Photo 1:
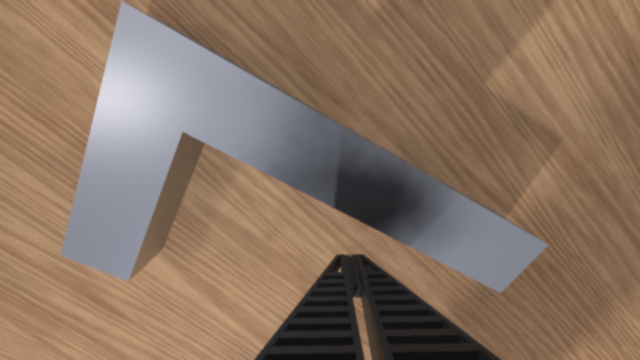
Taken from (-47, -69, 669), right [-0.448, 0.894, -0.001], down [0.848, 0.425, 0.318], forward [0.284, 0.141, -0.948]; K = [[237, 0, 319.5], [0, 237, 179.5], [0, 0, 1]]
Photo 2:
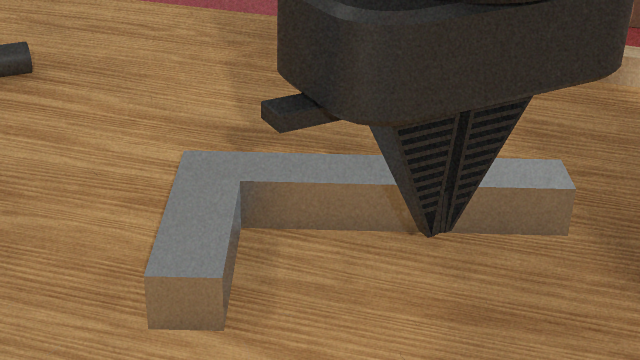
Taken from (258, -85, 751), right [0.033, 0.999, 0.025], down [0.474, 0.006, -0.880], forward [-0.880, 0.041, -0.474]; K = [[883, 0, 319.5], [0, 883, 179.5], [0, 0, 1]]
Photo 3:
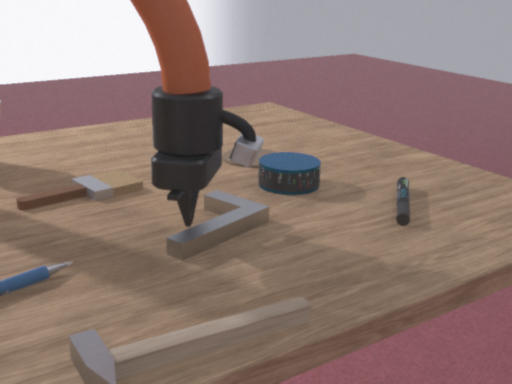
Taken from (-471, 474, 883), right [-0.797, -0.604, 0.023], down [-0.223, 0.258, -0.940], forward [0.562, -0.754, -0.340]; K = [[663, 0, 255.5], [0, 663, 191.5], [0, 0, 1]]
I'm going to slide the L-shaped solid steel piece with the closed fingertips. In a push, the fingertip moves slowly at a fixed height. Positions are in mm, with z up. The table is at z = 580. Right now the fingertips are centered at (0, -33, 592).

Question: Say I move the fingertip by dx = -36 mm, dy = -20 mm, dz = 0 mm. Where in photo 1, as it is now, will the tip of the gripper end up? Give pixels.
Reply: (350, 155)

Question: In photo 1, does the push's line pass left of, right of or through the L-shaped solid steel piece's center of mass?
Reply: Right of it

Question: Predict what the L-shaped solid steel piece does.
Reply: It slides, and turns counterclockwise by about 15° (seen from above).
